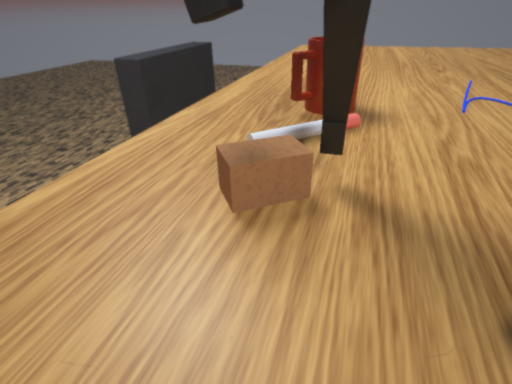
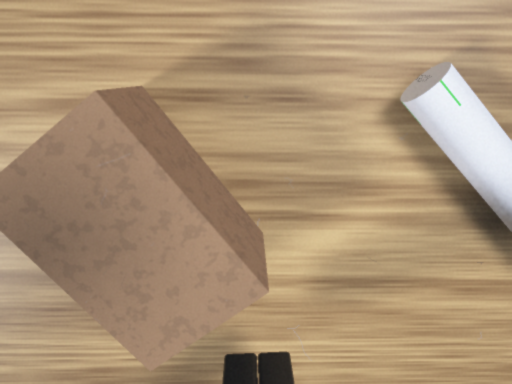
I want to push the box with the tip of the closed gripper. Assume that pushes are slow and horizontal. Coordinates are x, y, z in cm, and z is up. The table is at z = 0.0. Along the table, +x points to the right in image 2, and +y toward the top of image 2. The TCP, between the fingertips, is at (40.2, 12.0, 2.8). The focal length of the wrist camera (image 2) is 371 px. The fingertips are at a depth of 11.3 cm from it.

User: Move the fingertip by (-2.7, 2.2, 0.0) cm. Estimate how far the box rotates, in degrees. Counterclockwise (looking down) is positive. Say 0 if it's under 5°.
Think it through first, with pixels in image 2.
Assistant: The push goes from (257, 375) to (163, 315).
In image 2, it goes mostly left.
The center of mass is at (145, 219). Projected to the push's height, it's at (136, 233).
The push's line passes below the center of mass.
Pushing left, below the center of mass, turns it clockwise.
Answer: -17

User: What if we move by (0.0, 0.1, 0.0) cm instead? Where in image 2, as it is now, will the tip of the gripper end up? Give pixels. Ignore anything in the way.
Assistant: (257, 371)

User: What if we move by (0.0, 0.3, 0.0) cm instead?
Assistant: (258, 366)

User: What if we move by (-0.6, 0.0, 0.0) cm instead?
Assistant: (239, 375)
